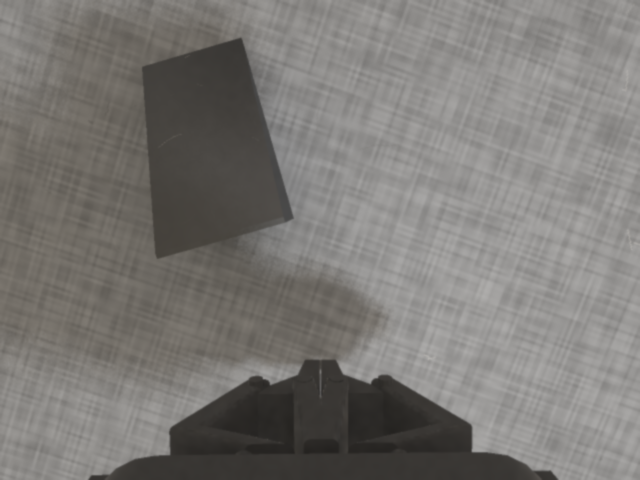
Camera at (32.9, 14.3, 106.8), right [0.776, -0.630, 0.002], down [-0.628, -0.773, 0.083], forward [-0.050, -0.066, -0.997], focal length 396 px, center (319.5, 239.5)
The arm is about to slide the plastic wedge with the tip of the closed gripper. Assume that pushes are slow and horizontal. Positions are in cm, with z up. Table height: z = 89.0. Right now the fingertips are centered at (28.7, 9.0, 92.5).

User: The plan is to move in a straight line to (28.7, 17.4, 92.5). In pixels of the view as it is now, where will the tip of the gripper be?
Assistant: (174, 213)

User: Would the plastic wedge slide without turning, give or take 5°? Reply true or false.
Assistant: false
